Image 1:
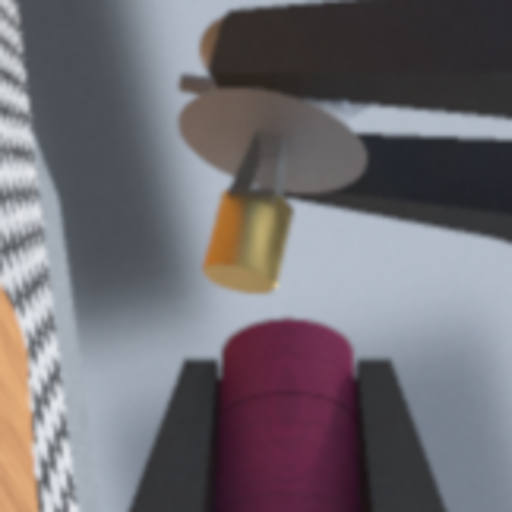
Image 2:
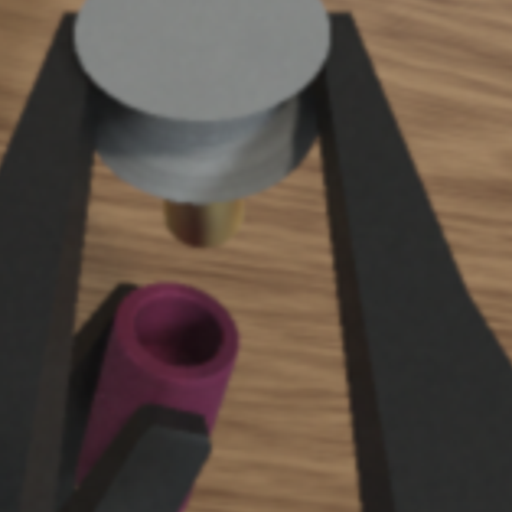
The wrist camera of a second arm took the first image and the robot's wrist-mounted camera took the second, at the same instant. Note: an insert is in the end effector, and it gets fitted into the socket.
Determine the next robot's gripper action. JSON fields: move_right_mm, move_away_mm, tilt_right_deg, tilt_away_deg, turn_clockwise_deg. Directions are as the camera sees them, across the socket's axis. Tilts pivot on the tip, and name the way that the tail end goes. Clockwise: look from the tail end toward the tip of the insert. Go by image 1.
{"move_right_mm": 10.0, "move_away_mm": -2.9, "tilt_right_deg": -11, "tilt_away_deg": 16, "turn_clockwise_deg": 0}
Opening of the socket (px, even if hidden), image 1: (287, 354)
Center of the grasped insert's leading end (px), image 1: (239, 279)
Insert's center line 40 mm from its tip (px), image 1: (278, 115)
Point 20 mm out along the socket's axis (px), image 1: (287, 272)
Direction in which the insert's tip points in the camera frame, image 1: [-0.20, 0.93, -0.31]
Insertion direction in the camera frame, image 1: [0.00, 0.82, -0.57]
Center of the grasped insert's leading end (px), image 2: (203, 216)
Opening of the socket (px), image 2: (178, 327)
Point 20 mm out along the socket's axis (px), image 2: (201, 250)
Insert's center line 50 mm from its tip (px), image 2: (202, 33)
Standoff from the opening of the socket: 19.9 mm
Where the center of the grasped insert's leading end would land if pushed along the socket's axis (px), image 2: (182, 290)
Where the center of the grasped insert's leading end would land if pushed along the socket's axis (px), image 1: (236, 361)
